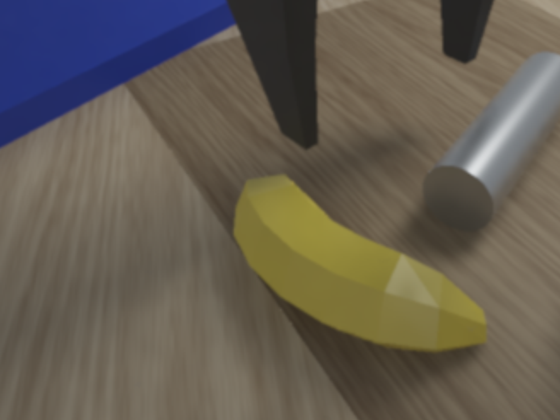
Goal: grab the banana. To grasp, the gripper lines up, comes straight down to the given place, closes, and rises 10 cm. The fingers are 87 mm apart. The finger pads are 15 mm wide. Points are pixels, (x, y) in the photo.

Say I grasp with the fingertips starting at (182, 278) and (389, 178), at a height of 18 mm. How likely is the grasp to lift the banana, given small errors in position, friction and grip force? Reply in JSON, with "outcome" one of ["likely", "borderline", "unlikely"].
{"outcome": "borderline"}
